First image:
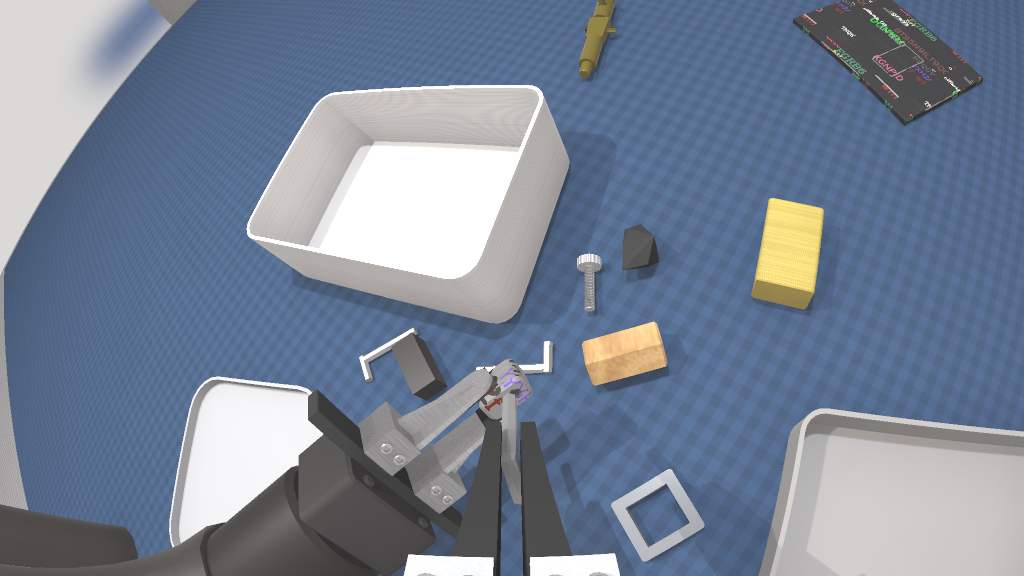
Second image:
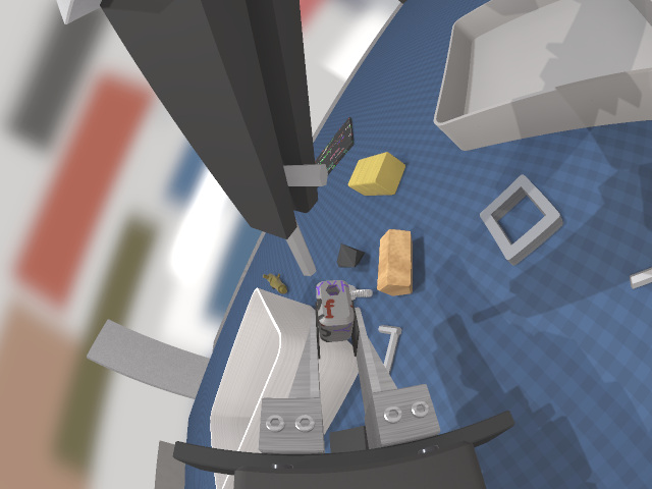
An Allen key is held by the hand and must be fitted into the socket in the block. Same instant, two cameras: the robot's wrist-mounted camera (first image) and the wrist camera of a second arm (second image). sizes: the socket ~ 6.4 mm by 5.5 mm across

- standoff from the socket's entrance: 12.6 mm
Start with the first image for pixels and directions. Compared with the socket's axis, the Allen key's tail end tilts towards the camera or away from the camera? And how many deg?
towards, 9 degrees
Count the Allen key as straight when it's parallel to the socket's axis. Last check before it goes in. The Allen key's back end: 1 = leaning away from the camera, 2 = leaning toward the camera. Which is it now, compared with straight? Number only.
2
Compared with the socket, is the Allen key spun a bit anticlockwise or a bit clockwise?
clockwise
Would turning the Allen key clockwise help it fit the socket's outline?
No.
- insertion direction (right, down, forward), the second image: [0.00, 0.74, 0.67]
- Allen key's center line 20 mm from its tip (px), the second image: x=293, y=235
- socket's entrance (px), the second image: x=333, y=290
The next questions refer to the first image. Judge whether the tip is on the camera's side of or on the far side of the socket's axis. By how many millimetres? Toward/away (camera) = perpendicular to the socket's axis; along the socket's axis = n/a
camera's side, 8.6 mm
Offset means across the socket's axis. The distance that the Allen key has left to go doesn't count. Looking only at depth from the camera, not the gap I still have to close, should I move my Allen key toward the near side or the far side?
Toward the far side.
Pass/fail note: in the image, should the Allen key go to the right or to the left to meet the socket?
To the right
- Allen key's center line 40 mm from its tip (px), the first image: x=509, y=459
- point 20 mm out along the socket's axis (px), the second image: x=334, y=254
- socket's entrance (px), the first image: x=515, y=394
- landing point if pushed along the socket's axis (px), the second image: x=311, y=291
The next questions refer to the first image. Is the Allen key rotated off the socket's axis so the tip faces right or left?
right
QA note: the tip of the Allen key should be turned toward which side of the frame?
Left
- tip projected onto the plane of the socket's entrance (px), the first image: x=502, y=381
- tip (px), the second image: x=309, y=270
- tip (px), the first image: x=509, y=398
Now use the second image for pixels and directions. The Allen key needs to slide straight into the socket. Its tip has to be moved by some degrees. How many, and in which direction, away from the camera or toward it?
8 degrees, toward the camera.
